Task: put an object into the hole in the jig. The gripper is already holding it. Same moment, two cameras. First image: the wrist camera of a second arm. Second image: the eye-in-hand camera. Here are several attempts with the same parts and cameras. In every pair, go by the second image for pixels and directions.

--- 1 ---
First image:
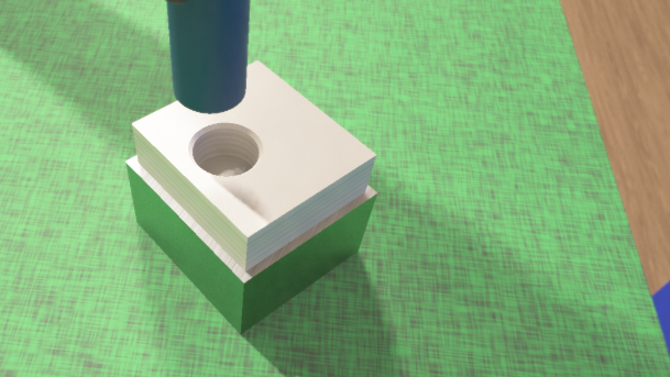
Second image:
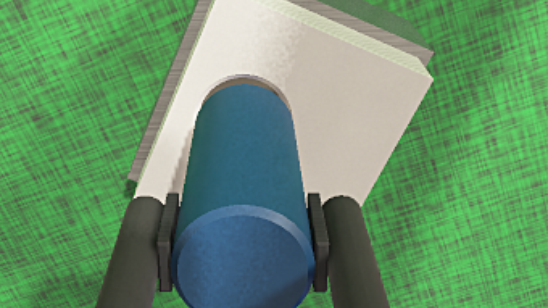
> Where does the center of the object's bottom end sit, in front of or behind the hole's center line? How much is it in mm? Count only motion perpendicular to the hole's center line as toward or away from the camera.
In front, 7.2 mm

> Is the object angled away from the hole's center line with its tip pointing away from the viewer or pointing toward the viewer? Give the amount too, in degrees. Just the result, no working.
0°

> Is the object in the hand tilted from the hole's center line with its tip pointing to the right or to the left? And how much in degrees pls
0°

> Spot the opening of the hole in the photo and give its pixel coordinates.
x=242, y=121

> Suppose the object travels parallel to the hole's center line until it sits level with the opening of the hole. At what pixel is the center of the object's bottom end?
x=244, y=98

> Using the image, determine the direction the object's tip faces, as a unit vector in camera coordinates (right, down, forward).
[0.02, -0.43, 0.90]

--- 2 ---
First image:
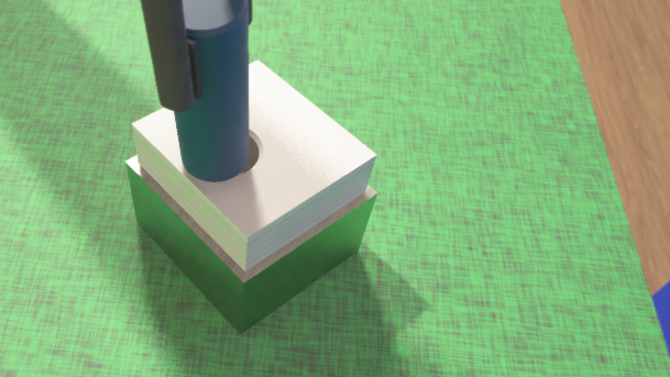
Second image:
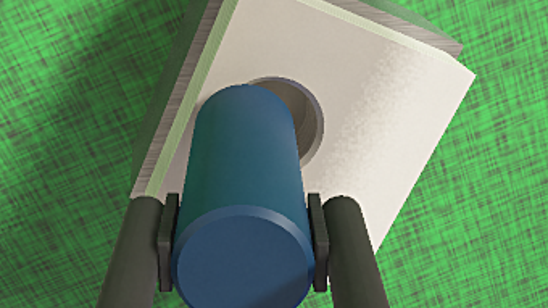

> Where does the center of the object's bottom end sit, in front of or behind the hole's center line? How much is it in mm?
In front, 3.0 mm

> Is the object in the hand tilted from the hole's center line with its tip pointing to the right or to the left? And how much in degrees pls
Right, 6°

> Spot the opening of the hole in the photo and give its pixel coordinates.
x=269, y=129

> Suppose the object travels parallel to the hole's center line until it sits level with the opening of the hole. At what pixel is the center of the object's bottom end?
x=243, y=127

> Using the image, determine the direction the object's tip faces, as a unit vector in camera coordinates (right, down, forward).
[0.02, -0.43, 0.90]

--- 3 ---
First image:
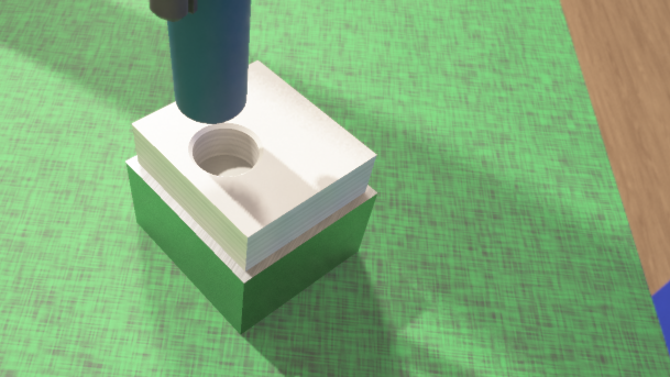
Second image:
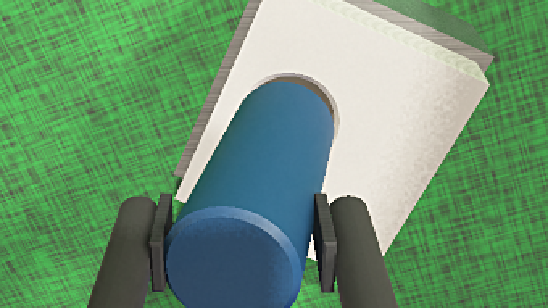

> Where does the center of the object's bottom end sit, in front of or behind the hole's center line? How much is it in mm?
In front, 6.3 mm

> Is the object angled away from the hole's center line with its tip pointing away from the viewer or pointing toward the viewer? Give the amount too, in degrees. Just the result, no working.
Toward, 2°

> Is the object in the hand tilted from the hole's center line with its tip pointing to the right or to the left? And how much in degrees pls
Right, 4°

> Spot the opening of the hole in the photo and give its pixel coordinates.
x=288, y=121

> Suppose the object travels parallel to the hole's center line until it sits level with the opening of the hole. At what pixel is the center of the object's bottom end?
x=289, y=100

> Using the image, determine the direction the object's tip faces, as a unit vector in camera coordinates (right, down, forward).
[0.21, -0.44, 0.87]

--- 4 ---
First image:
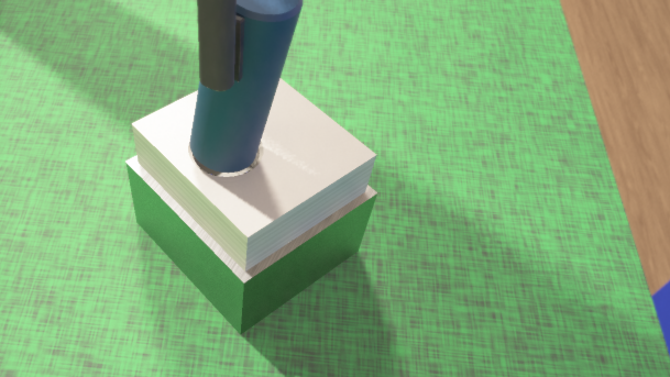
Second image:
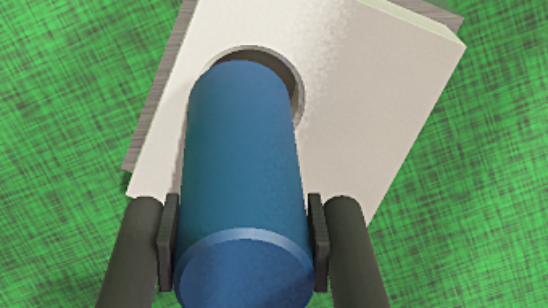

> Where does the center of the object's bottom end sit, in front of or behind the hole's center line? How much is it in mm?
Behind, 0.1 mm

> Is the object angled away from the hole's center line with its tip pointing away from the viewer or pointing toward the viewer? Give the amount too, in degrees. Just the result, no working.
Toward, 9°

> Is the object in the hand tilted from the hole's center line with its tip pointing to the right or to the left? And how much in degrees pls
Left, 2°

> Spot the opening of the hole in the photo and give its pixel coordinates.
x=248, y=100

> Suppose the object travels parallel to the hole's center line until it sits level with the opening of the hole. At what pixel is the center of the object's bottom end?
x=239, y=100

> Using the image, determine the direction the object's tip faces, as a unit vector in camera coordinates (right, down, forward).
[0.00, -0.57, 0.82]

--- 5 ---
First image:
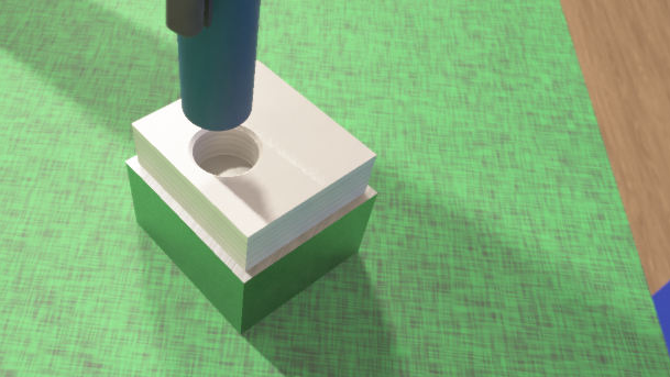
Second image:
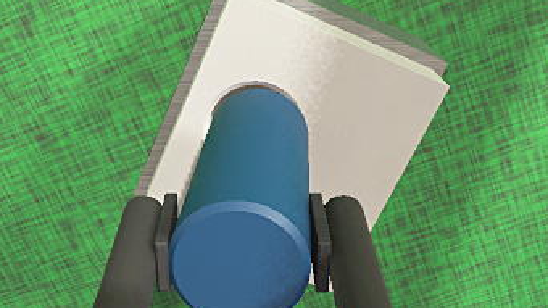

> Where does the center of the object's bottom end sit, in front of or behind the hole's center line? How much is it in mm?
In front, 4.6 mm

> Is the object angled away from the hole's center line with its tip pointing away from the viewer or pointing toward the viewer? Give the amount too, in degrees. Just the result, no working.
Toward, 2°

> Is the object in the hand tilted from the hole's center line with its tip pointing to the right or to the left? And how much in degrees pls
Right, 4°

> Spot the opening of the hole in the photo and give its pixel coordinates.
x=253, y=131

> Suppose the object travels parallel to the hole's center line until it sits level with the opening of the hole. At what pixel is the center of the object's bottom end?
x=257, y=115

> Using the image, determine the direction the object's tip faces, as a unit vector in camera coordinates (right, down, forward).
[0.09, -0.40, 0.91]

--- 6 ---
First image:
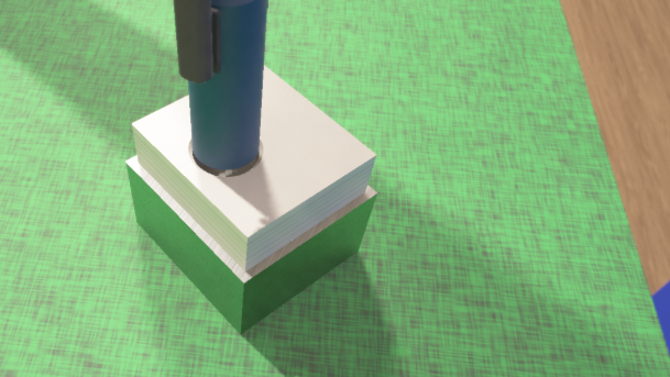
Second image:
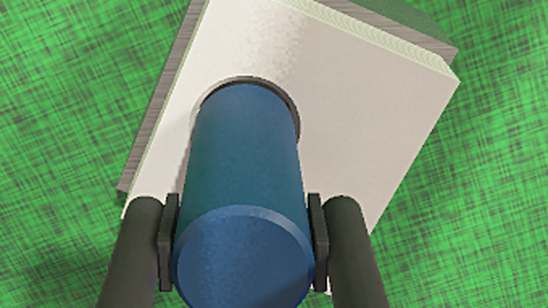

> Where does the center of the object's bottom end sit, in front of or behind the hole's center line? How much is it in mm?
0.0 mm

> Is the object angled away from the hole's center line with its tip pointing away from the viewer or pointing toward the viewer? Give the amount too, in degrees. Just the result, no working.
Away, 1°

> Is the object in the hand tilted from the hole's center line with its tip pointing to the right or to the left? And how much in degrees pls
0°

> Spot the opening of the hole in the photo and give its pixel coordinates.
x=244, y=129

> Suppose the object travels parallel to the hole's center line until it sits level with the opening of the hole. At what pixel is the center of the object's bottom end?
x=244, y=128

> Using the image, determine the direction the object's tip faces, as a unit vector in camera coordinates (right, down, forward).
[0.02, -0.43, 0.90]
